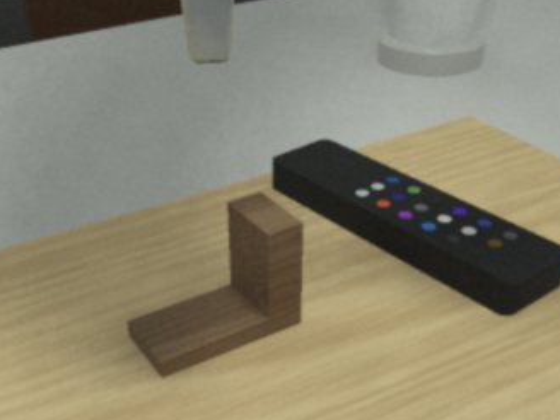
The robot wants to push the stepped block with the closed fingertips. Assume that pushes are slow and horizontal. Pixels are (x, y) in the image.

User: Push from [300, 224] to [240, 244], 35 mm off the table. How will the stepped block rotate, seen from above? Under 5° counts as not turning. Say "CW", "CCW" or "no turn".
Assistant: CCW
